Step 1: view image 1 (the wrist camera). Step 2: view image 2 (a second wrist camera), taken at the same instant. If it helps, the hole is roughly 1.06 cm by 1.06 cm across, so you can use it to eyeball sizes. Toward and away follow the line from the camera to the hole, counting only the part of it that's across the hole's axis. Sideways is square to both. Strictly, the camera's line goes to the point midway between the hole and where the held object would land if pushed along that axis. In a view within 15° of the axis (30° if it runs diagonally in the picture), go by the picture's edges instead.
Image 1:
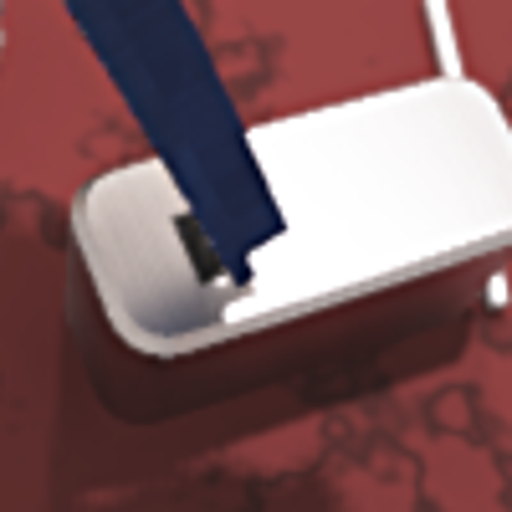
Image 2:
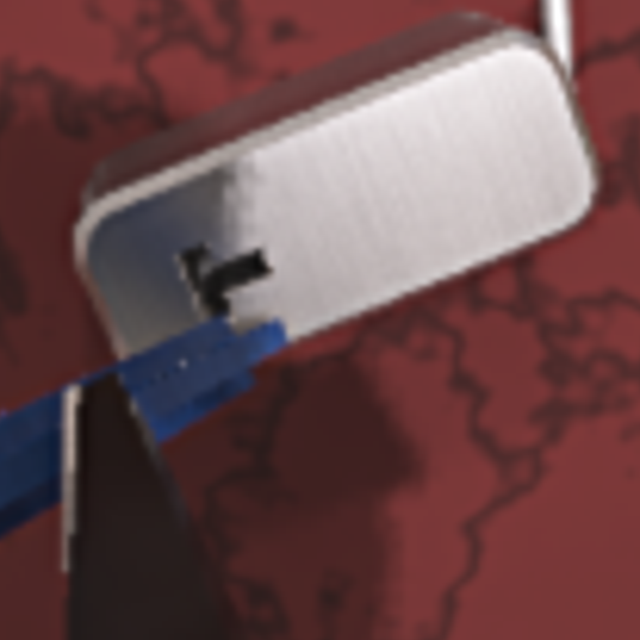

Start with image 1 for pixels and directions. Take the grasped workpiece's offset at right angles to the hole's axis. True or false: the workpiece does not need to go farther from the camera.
False
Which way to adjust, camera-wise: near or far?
Far.
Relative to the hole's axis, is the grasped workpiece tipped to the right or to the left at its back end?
left
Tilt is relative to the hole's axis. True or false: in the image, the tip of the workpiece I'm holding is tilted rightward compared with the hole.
True
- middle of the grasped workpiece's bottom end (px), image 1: (253, 241)
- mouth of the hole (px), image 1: (221, 238)
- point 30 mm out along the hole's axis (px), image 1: (261, 125)
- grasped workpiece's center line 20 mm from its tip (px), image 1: (207, 153)
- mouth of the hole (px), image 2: (229, 276)
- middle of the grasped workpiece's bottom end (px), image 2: (252, 343)
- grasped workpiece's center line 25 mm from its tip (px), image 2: (169, 388)
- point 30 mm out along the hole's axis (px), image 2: (242, 347)
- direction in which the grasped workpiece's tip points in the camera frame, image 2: [0.49, -0.22, 0.85]
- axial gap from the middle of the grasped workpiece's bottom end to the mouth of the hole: 0.0113 m
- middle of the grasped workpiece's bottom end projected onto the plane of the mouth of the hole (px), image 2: (247, 317)
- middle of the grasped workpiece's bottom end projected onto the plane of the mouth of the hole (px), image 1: (238, 277)
